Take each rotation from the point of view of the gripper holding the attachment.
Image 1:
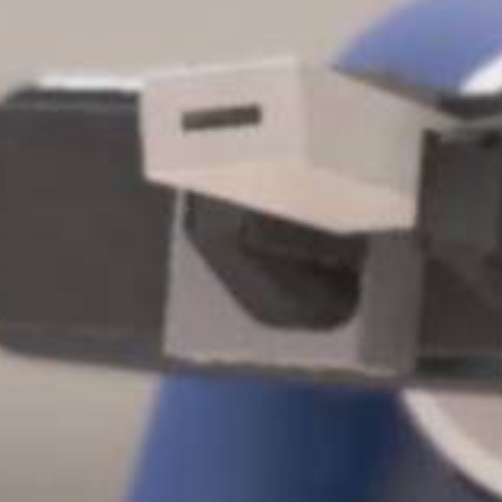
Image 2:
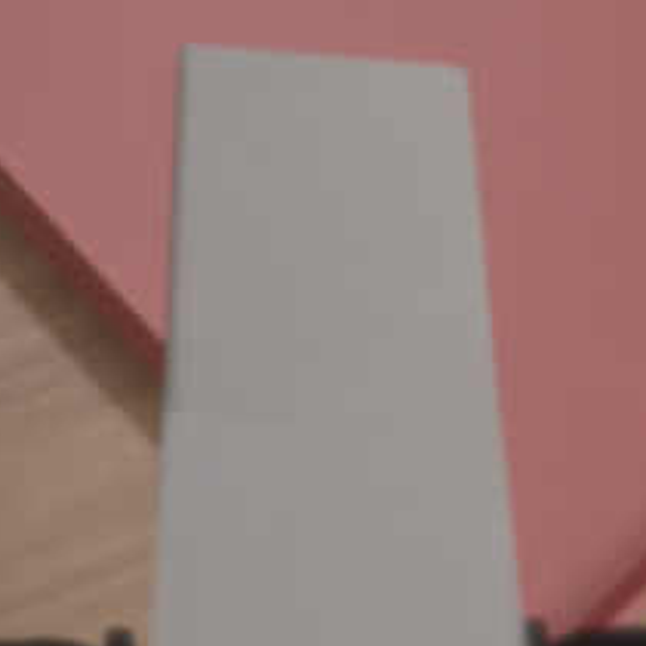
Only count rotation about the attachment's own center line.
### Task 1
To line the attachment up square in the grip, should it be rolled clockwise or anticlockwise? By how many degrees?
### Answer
Anticlockwise, 6.8°
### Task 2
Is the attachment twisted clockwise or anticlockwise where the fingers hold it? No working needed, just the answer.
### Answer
Clockwise
